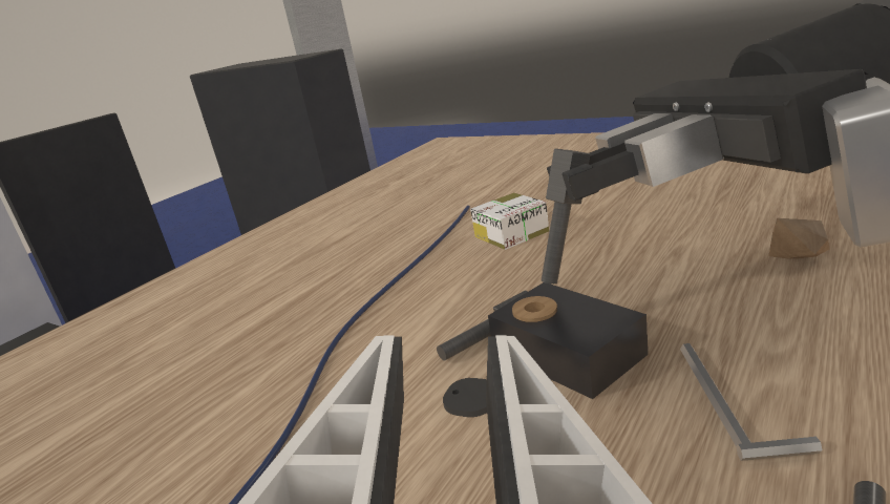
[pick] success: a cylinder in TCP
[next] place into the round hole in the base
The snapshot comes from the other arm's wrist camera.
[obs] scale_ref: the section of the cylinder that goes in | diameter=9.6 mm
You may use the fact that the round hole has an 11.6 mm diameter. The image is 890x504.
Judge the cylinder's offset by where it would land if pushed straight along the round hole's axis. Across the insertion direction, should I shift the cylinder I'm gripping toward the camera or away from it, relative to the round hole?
I should shift it toward the camera.
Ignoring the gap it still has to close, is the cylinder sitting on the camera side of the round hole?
No
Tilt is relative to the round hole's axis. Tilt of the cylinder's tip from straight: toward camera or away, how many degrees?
Toward, 11.9°
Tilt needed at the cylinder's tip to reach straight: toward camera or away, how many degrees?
Away, 11.9°
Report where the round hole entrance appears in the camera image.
[534, 307]
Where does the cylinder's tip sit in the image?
[549, 281]
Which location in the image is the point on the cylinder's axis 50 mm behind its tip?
[564, 196]
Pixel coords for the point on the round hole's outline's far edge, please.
[533, 302]
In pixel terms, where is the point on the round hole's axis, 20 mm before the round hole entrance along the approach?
[530, 275]
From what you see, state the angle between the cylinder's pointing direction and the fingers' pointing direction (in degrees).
62.5 deg
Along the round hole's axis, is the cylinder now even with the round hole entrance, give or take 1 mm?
no
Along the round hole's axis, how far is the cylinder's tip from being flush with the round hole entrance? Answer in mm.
9.4 mm
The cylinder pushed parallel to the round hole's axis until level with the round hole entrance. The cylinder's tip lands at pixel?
[550, 296]
